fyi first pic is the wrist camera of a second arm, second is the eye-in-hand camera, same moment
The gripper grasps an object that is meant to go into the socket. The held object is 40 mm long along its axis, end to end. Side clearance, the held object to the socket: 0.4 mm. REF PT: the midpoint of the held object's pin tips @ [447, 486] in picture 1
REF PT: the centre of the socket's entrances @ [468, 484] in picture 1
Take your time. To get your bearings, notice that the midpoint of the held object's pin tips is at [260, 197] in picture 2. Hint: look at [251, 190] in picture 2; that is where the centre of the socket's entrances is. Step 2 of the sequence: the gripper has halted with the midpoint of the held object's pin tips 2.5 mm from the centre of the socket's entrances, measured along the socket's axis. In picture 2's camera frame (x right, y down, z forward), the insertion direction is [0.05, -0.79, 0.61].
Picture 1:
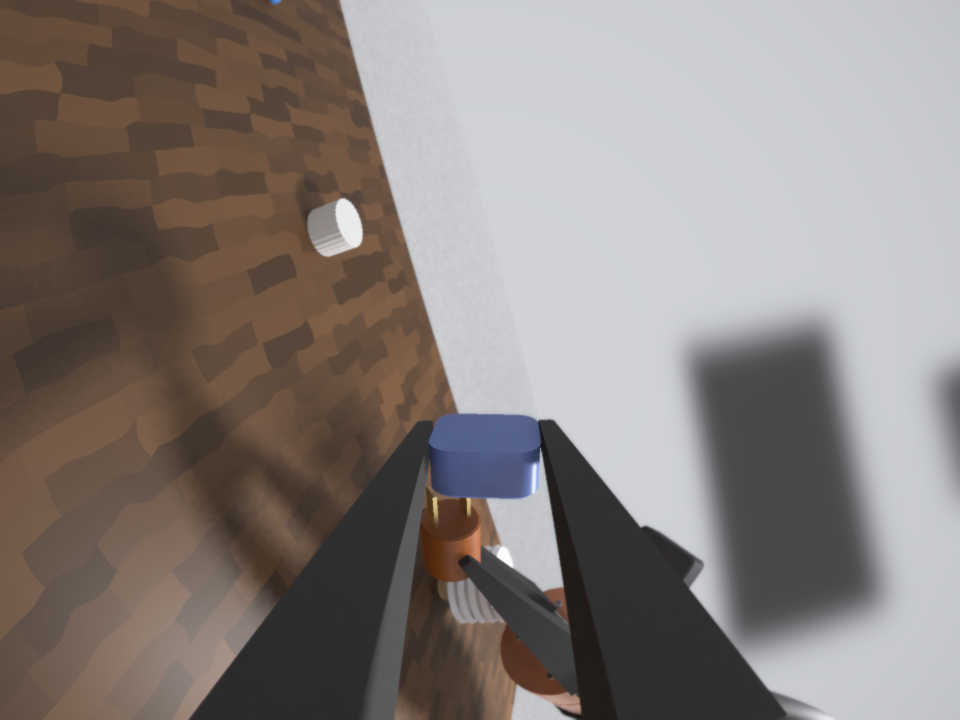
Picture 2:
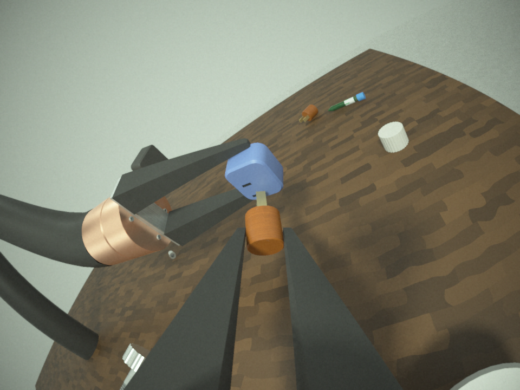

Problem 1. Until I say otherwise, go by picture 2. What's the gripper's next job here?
Tilt the object's back end 7° left and 4° to the far side, pivoting on its tip. Twist it 32° counterclockwise, as seen from its back end. Move the object 6.5 mm left and 4.5 mm to the near side. Then guide it straight in.
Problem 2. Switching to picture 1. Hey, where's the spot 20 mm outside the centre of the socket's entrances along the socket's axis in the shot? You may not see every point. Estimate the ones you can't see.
[469, 531]
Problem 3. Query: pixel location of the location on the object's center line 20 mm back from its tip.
[450, 526]
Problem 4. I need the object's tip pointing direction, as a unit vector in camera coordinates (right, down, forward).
[0.00, -0.92, -0.40]
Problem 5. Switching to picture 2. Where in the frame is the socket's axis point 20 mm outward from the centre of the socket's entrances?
[249, 214]
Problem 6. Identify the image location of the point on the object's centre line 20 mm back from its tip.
[263, 220]
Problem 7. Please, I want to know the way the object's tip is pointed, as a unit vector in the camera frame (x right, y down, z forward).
[-0.08, -0.75, 0.65]
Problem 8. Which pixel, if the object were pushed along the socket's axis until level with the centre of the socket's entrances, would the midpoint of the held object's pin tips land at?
[260, 194]
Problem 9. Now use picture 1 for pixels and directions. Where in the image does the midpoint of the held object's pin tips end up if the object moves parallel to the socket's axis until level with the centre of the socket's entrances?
[447, 479]
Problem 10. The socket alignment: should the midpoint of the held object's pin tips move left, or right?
Right
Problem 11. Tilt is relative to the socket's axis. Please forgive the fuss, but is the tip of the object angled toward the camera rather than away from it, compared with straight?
Yes
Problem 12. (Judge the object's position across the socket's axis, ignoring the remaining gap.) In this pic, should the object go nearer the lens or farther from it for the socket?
Nearer
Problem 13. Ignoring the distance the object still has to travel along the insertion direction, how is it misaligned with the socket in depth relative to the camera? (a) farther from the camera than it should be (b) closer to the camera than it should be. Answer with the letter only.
a
